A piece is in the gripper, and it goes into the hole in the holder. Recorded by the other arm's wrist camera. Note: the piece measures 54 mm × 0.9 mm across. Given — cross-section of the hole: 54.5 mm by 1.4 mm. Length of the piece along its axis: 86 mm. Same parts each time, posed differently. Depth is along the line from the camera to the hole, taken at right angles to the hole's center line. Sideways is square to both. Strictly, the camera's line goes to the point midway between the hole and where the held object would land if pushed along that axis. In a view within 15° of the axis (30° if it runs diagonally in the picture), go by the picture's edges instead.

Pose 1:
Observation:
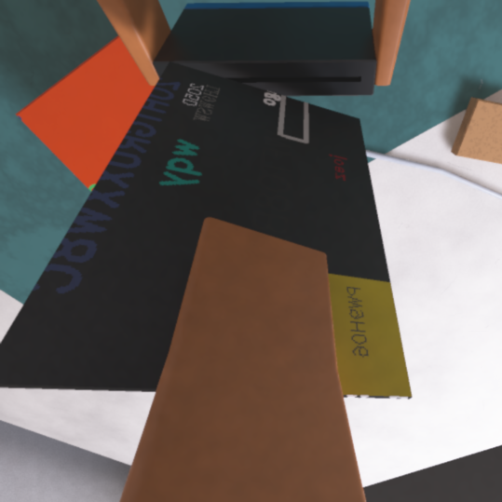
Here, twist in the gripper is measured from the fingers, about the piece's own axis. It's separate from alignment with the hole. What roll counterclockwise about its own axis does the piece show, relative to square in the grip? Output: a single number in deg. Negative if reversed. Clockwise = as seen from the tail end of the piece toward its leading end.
+11
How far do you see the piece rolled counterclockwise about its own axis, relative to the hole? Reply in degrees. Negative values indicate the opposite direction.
-18
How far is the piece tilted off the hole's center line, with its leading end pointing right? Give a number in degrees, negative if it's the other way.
-1
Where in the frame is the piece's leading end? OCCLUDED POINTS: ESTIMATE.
(272, 93)
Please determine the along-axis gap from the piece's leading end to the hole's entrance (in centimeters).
0.30

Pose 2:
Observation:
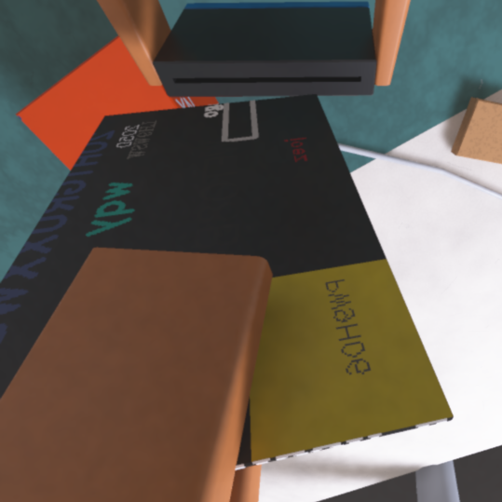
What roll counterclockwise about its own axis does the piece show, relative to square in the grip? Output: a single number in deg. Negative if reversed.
-2
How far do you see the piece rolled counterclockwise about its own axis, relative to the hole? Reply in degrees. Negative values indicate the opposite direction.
0
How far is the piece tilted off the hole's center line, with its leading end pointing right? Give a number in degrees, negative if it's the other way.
-6
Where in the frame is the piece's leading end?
(215, 105)
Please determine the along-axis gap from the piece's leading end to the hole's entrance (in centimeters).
1.51

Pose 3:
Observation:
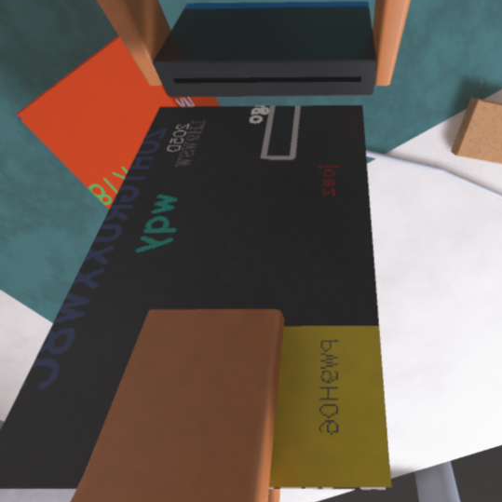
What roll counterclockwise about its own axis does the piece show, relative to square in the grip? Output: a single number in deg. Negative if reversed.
0
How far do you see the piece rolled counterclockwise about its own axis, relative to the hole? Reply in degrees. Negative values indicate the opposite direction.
0
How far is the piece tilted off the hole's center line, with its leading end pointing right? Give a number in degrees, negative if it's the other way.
0
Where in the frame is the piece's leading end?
(261, 107)
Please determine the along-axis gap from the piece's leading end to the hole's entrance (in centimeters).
1.37

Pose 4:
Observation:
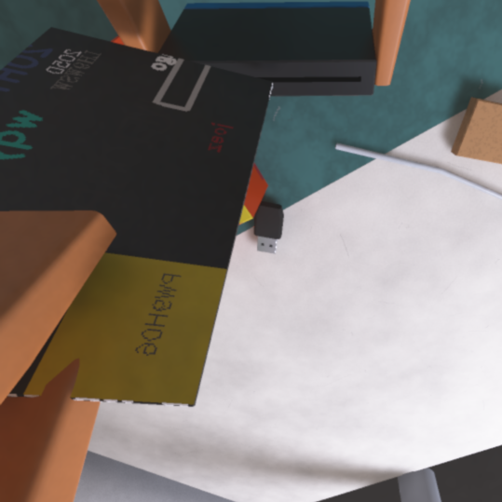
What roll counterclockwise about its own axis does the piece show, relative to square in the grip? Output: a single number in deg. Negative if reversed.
-13
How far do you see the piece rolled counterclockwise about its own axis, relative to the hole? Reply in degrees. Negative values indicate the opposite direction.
-13
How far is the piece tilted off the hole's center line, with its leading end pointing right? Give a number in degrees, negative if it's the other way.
+2
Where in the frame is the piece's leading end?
(169, 57)
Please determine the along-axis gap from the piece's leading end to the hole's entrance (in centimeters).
0.35

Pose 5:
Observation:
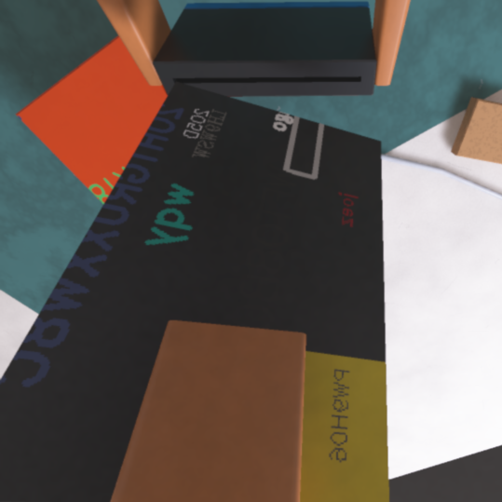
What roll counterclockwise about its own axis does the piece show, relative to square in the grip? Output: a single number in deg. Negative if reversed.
0
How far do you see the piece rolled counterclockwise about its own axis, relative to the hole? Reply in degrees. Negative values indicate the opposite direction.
-15
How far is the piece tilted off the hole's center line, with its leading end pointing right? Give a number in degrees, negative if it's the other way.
+3
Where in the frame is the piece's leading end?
(285, 114)
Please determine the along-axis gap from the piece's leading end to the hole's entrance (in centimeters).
1.61

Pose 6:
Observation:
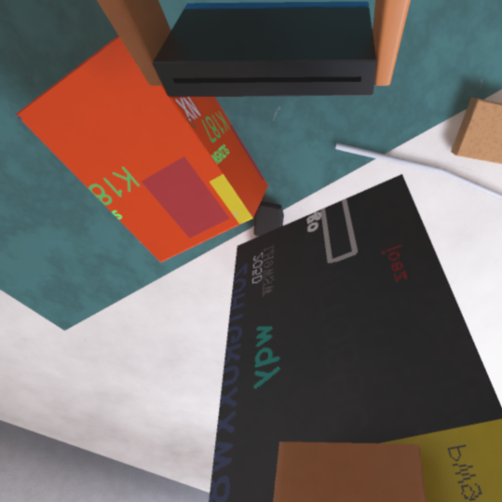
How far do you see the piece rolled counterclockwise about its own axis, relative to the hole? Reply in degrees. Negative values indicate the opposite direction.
+23
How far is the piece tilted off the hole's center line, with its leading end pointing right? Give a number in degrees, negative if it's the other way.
-5
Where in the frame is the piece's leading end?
(313, 213)
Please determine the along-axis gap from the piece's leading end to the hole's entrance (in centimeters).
3.25

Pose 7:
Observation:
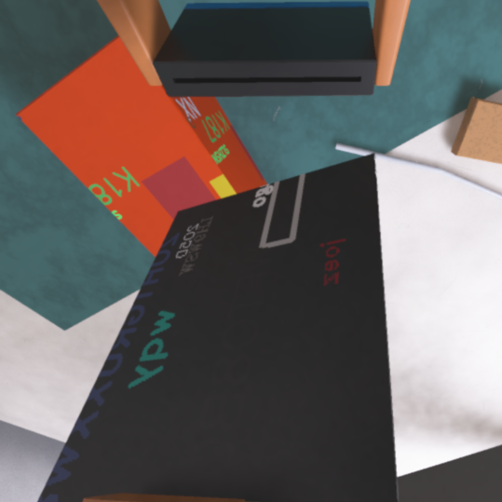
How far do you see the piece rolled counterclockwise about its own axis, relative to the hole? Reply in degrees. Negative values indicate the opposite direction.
+19
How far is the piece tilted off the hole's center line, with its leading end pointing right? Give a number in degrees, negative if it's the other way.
+4
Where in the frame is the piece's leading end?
(266, 186)
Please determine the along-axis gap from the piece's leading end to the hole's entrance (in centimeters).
3.76

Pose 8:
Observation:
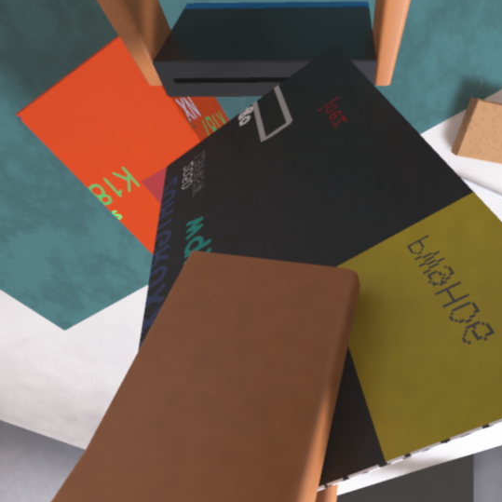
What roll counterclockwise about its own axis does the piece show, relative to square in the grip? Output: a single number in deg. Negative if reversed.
+13
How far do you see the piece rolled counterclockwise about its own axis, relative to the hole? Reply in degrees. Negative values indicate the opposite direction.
+25
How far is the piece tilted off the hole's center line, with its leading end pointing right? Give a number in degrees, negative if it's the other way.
-10
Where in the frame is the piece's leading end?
(245, 110)
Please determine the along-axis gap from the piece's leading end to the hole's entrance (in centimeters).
1.68
